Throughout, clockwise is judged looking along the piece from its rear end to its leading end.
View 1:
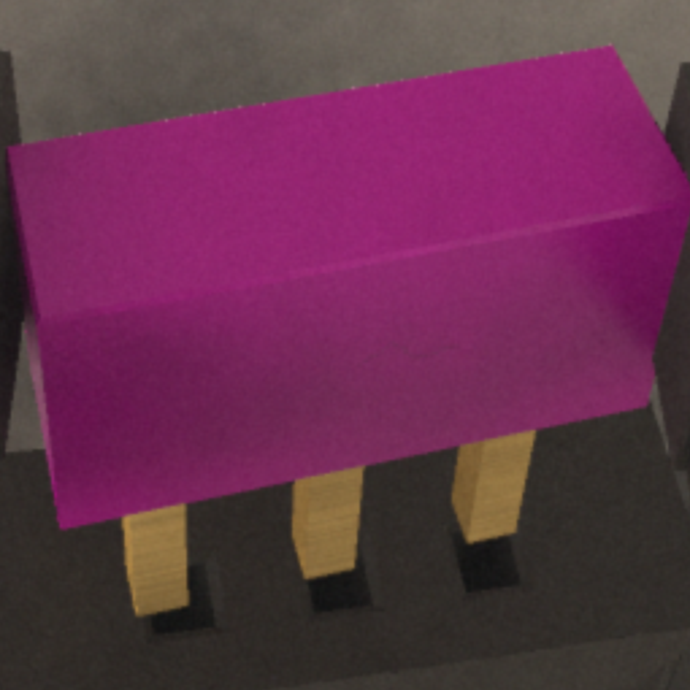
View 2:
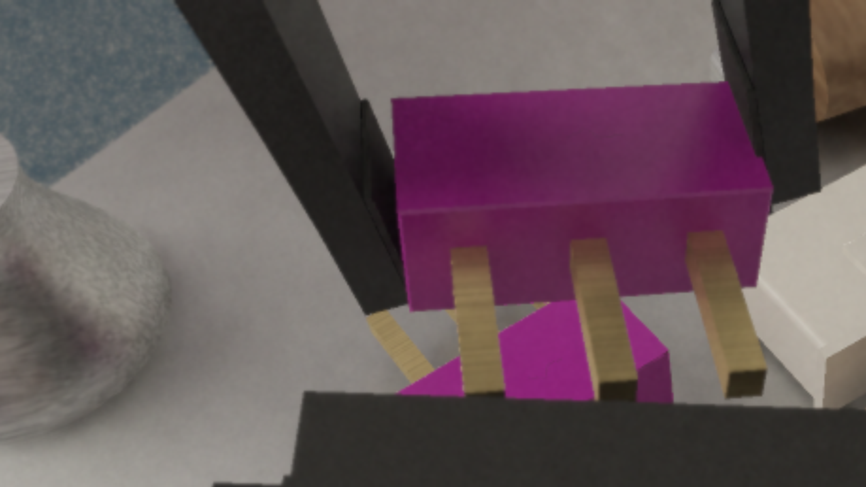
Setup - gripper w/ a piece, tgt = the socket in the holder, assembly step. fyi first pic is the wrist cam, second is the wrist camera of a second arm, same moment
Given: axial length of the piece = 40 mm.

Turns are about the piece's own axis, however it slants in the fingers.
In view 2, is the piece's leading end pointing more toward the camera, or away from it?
Toward
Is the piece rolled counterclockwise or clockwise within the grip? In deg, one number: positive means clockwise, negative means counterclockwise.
-15
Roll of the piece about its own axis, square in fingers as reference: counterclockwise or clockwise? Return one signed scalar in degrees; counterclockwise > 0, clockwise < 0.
+15
